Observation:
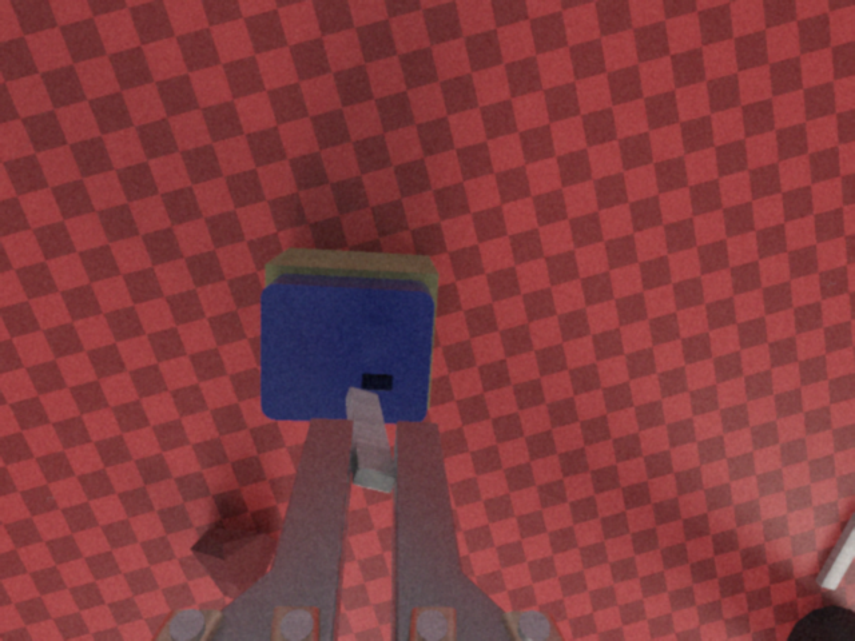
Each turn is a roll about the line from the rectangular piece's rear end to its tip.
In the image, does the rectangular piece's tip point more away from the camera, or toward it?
Away

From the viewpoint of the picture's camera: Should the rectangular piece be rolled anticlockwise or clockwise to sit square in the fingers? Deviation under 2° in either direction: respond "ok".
Anticlockwise
